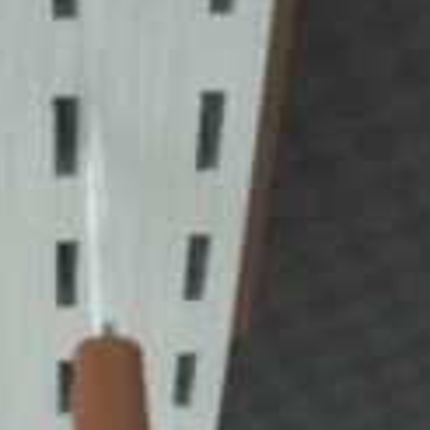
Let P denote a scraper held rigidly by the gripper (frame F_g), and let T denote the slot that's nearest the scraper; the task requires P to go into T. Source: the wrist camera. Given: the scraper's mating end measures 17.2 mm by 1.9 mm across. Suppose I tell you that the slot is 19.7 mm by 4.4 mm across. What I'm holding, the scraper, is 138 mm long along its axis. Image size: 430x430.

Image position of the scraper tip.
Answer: x=92, y=148

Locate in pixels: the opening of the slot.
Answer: x=65, y=137

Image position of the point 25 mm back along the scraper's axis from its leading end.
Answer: x=96, y=212

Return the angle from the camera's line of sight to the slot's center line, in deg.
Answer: 41 degrees

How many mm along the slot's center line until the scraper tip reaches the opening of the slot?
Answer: 3 mm

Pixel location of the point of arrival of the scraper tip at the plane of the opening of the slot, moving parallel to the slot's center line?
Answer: x=90, y=136

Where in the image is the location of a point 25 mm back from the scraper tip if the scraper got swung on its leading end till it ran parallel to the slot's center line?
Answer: x=106, y=245

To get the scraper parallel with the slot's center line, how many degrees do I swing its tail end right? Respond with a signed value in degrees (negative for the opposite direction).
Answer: 2

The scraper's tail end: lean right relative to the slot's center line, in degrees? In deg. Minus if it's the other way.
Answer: -2

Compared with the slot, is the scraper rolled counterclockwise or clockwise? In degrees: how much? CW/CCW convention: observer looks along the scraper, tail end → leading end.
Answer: Clockwise, 1 degree

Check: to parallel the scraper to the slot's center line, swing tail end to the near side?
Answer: No
